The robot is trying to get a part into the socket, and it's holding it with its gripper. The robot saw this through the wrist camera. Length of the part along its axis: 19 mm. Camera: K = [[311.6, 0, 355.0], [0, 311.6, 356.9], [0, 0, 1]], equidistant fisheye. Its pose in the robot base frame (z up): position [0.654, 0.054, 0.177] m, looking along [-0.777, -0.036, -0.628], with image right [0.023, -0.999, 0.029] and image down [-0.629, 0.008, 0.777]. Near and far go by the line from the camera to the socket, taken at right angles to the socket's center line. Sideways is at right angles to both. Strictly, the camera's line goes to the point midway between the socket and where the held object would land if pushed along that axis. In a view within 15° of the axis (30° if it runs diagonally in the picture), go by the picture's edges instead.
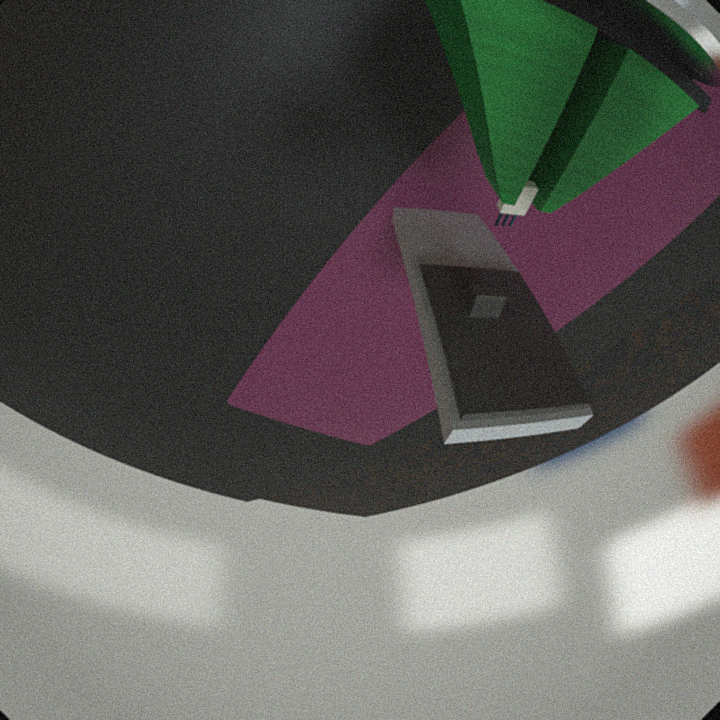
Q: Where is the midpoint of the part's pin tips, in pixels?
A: [502, 225]

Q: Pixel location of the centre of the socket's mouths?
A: [489, 290]

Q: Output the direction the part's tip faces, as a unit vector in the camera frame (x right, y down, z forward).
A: [0.03, 0.31, 0.95]

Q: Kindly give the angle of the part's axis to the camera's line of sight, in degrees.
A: 49

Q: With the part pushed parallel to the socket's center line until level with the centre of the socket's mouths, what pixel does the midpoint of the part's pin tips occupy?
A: [484, 280]

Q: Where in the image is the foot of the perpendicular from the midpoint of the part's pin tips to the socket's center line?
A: [509, 233]

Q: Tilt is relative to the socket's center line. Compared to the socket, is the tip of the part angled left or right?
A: Left.

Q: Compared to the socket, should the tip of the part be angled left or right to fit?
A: Right.

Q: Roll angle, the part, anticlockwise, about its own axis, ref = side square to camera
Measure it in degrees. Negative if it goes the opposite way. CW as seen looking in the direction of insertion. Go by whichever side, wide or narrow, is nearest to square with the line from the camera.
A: 36

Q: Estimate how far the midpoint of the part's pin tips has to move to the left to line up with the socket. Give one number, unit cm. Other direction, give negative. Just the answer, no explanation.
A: -0.3

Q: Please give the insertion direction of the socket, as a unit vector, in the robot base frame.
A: [-1.00, 0.00, 0.00]

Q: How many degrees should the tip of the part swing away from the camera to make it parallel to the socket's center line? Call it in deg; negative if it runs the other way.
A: -20

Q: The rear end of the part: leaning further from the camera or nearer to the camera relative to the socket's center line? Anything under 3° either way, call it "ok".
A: Nearer

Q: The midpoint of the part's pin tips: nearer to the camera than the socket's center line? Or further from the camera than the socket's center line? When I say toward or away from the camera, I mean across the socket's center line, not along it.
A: Further

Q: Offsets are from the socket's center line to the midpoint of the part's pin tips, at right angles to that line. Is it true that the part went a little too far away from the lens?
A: Yes

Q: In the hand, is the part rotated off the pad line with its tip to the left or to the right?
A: Right

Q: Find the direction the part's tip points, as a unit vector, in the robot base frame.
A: [-0.93, -0.07, -0.35]

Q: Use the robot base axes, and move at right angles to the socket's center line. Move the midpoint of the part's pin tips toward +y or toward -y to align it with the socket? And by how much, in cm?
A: 0.0 cm
